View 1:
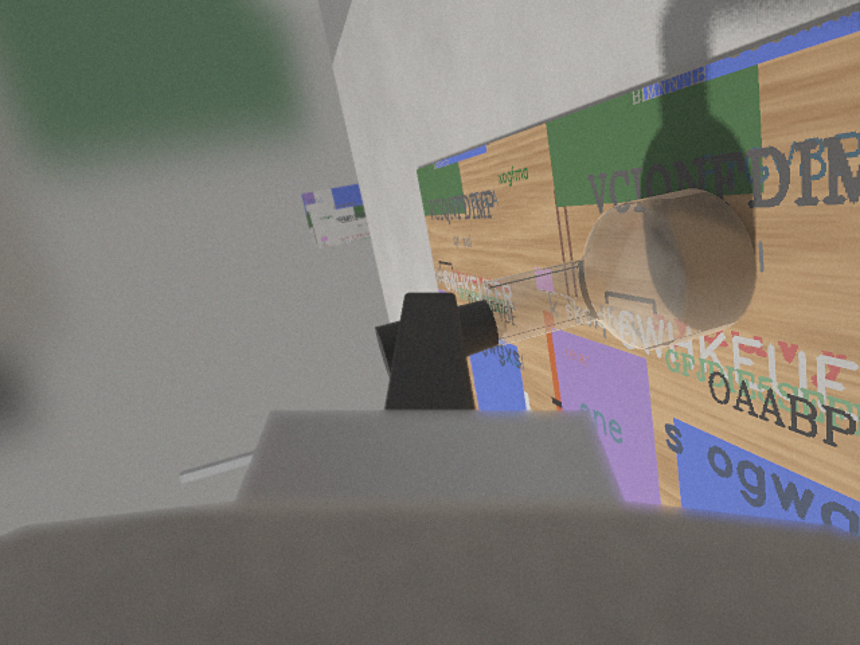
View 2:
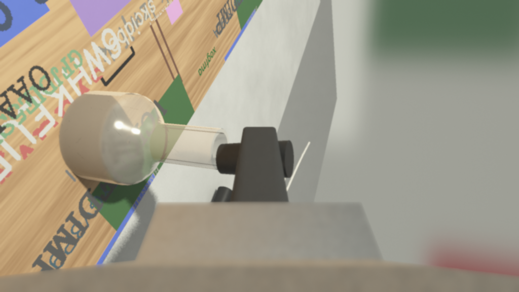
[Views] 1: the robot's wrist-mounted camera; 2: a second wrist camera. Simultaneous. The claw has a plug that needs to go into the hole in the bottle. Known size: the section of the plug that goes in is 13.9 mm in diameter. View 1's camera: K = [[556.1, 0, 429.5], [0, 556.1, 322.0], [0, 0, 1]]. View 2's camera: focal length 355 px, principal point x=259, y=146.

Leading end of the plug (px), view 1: x=489, y=323
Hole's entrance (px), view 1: x=492, y=313
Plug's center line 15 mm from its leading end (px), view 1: x=434, y=339
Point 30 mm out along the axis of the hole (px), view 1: x=386, y=340
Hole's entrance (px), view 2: x=220, y=149
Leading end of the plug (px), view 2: x=222, y=158
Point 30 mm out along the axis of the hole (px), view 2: x=287, y=156
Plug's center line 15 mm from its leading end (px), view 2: x=256, y=159
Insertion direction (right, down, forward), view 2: [-0.94, -0.10, 0.33]
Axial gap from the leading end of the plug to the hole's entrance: 3.4 mm
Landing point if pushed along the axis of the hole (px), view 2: x=215, y=157
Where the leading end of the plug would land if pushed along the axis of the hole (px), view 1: x=501, y=320
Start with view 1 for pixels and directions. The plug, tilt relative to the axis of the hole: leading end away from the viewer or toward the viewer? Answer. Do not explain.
Toward
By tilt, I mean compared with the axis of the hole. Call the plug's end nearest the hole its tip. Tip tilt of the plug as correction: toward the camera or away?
As correction, the tip should be tilted 6° away from the camera.
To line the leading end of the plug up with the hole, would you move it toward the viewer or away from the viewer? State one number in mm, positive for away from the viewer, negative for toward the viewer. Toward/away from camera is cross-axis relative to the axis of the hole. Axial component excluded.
5.3
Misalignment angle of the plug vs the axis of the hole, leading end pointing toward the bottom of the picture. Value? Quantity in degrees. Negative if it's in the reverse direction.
-2
